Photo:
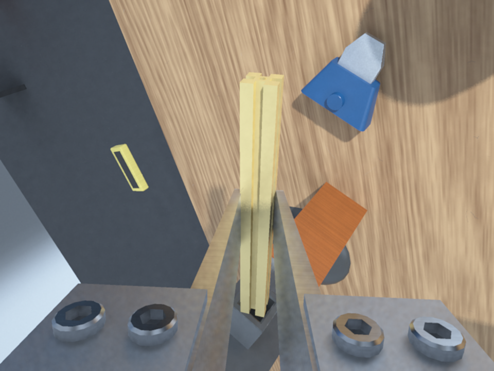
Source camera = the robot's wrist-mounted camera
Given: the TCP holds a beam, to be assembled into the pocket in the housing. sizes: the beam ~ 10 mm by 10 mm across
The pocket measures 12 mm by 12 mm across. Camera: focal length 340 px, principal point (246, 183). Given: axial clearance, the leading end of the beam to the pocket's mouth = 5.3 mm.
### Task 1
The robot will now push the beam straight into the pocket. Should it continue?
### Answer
No. Swing the beam's back end 13° to the right and 15° toward the bottom of the picture, pivoting on its tip. Turn it 20° clockwise, as seen from its back end. Shift the beam 3 mm to the right and 3 mm toward the top of the picture. Then slide it straight in.

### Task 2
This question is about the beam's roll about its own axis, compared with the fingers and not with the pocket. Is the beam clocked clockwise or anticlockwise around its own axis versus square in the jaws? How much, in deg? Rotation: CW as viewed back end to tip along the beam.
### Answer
Clockwise, 12°

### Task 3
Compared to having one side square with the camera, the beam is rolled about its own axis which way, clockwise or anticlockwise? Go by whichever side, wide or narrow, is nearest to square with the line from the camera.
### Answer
Clockwise

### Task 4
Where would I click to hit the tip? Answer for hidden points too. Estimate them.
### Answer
(255, 304)

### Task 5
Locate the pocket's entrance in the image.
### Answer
(257, 302)

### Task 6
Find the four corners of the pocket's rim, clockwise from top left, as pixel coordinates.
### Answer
(254, 284), (275, 301), (260, 321), (239, 303)

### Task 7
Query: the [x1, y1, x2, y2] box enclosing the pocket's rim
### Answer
[239, 284, 275, 321]

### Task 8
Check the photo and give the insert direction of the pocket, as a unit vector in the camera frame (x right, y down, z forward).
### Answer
[-0.25, 0.64, 0.72]

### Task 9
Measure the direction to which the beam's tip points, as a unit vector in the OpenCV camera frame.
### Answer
[-0.01, 0.83, 0.55]

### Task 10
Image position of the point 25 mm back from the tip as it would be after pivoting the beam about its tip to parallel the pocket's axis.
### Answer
(273, 278)

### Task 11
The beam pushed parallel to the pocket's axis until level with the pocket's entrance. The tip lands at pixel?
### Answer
(251, 309)

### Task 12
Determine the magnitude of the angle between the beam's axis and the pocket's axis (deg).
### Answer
20°
